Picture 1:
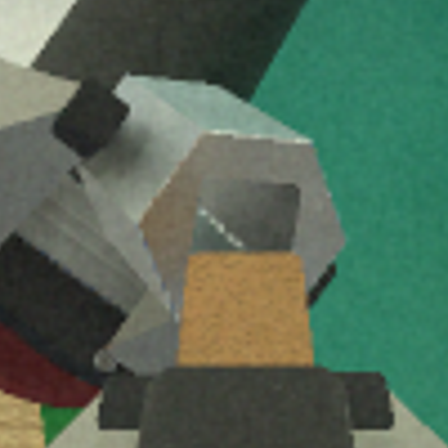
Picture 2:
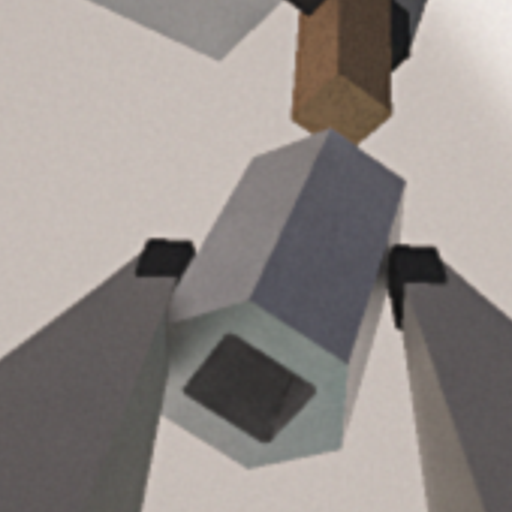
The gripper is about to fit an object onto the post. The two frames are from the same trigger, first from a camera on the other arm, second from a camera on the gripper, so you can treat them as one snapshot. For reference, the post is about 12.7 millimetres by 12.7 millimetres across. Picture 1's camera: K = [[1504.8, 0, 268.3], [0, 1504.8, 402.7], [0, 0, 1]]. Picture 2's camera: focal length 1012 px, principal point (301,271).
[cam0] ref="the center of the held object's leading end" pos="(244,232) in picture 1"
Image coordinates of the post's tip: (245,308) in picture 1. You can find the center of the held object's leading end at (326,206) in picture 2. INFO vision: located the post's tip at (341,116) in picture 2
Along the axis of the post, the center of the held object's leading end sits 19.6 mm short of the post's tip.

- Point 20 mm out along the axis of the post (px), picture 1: (244,254)
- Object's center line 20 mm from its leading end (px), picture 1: (202,196)
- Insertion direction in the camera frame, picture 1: [0.02, 0.39, -0.92]
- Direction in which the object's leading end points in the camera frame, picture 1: [0.30, 0.34, -0.89]
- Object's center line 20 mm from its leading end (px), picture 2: (295,278)
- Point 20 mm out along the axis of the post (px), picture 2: (339,198)
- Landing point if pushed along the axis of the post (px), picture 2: (329,126)
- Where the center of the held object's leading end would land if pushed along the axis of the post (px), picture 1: (244,283)

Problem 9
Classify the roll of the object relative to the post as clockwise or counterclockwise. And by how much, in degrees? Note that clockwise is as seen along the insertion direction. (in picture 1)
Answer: 10° counterclockwise

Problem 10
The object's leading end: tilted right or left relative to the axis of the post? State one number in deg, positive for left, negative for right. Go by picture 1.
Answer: -16

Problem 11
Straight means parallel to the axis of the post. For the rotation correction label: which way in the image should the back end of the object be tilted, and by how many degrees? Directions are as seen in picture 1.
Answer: Right, 16°

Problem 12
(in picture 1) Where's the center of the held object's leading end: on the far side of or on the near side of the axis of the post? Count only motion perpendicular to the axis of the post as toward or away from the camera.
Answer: Near side

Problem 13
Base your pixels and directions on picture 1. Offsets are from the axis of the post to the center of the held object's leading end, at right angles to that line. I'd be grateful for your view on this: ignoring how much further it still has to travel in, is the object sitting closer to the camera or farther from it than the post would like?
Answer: closer

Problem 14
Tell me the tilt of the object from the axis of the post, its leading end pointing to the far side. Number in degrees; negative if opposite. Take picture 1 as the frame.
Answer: -2

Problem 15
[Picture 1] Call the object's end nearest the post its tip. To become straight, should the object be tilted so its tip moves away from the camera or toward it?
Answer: It should be tilted so its tip moves away from the camera.

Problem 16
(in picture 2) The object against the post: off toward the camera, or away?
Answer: away

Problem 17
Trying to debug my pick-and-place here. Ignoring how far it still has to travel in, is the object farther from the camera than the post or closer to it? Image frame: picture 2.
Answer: Farther
